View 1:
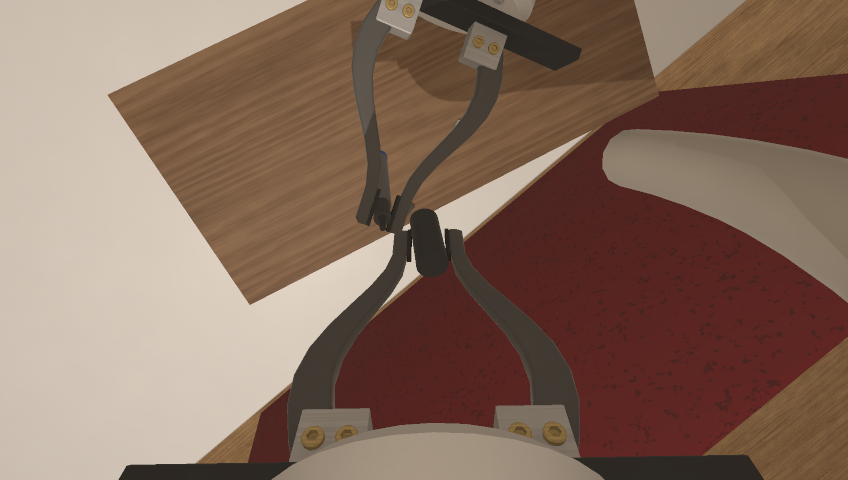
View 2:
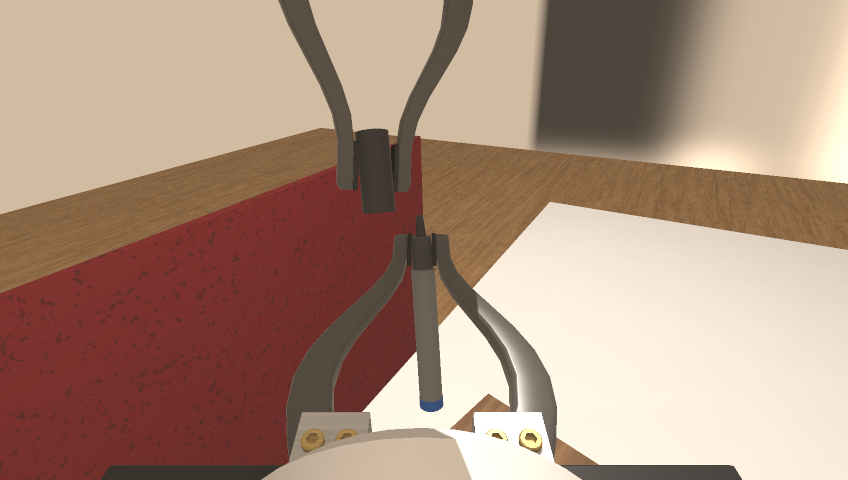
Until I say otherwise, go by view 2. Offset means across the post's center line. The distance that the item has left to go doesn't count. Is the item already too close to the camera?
Yes
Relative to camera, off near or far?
Near
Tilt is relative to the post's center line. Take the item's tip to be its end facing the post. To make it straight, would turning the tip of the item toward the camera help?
No
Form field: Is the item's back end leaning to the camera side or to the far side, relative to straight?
The back end leans 4° to the far side.
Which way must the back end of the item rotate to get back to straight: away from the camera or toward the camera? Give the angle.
Toward the camera, 4°
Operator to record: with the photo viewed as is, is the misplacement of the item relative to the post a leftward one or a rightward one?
Leftward
